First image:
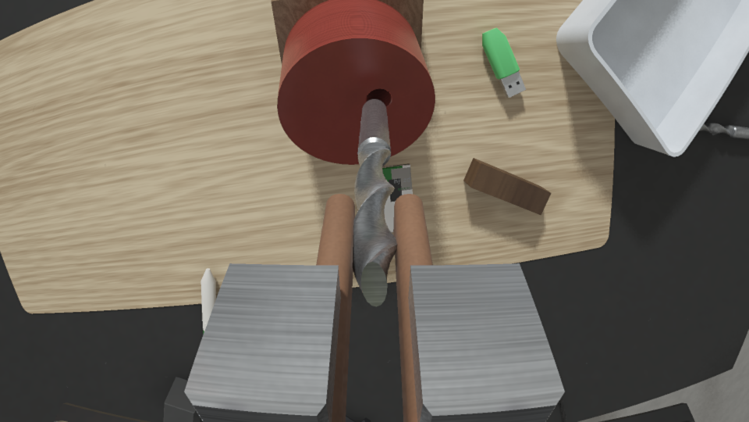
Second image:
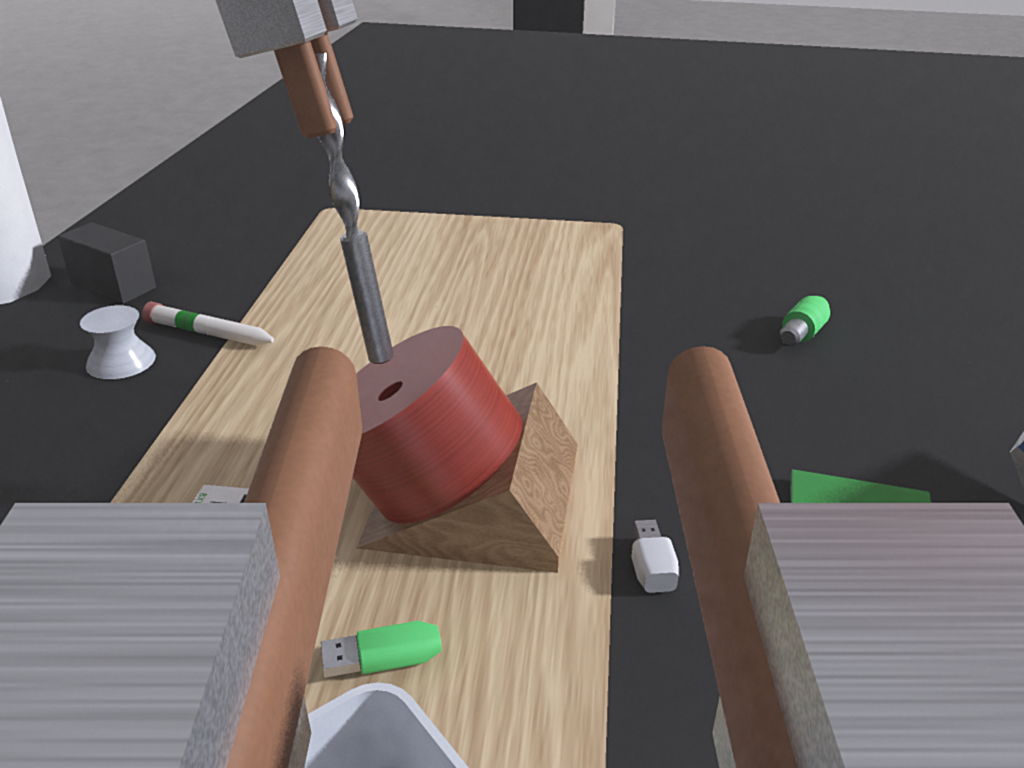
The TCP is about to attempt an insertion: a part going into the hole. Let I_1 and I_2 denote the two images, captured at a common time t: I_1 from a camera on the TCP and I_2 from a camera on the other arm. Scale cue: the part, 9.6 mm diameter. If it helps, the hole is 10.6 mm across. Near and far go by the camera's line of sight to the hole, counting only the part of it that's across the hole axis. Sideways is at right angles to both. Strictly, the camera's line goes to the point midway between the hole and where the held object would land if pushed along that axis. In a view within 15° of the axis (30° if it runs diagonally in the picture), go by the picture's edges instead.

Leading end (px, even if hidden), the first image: (374, 110)
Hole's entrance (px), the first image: (378, 99)
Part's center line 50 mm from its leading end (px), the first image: (374, 156)
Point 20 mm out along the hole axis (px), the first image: (384, 129)
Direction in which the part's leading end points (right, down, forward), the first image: [0.00, -0.48, 0.88]
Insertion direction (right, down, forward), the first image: [-0.10, -0.77, 0.63]
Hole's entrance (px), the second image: (390, 391)
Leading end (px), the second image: (381, 359)
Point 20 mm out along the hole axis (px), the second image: (358, 349)
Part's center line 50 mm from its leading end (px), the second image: (352, 229)
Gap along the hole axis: 0.0117 m
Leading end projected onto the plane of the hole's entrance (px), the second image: (399, 383)
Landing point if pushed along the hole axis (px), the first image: (371, 93)
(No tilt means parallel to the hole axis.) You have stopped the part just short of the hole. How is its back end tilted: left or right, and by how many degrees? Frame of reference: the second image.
Right, 21.6°
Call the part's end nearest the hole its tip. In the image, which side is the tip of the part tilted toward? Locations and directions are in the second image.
Left
